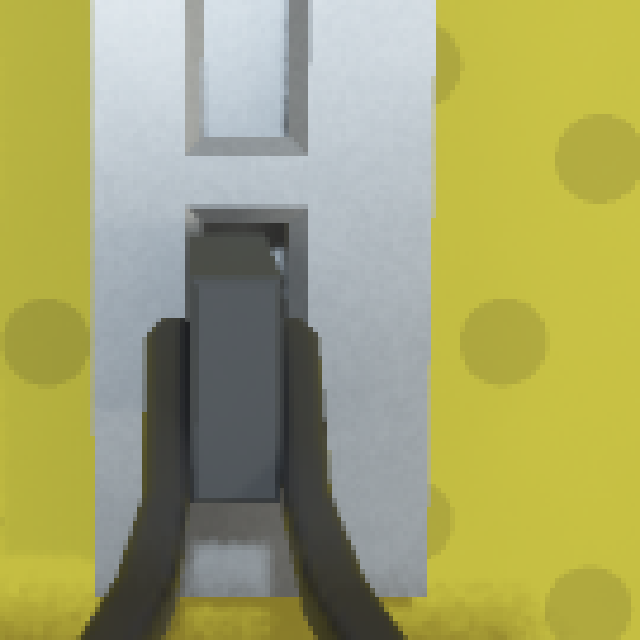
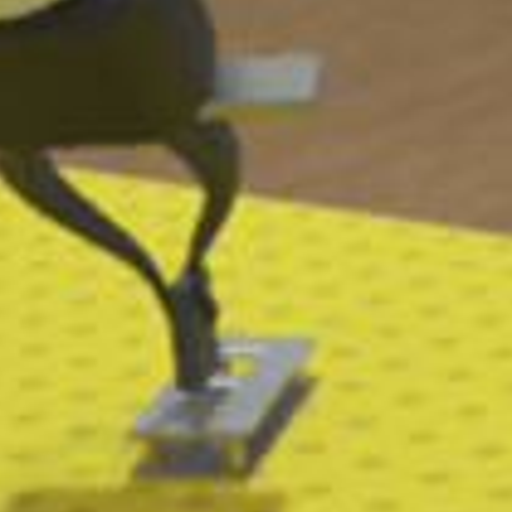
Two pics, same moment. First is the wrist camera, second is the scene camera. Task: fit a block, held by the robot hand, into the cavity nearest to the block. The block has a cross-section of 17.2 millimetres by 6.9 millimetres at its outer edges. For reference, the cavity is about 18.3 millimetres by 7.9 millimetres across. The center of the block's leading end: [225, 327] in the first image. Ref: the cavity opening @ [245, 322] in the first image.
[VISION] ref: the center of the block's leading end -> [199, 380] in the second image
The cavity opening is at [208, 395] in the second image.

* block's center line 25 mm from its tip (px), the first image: [235, 384]
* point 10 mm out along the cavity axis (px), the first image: [250, 337]
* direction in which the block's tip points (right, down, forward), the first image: [0.00, -0.16, 0.99]
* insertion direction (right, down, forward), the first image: [0.00, -0.12, 0.99]
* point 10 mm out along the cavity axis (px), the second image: [204, 358]
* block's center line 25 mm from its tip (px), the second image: [188, 287]
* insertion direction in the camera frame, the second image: [0.08, 0.92, 0.39]
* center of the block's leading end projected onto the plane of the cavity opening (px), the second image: [200, 395]
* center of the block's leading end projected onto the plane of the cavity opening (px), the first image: [224, 322]
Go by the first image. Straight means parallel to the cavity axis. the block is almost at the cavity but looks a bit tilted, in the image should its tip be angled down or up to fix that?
its tip should be angled down.
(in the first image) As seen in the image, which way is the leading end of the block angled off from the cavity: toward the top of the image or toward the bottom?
top
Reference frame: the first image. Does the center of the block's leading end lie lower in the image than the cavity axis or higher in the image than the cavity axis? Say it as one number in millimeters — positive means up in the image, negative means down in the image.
0
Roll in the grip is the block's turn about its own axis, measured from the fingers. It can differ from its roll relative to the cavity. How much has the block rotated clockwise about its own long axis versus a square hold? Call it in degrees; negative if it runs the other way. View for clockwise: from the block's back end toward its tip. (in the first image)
0
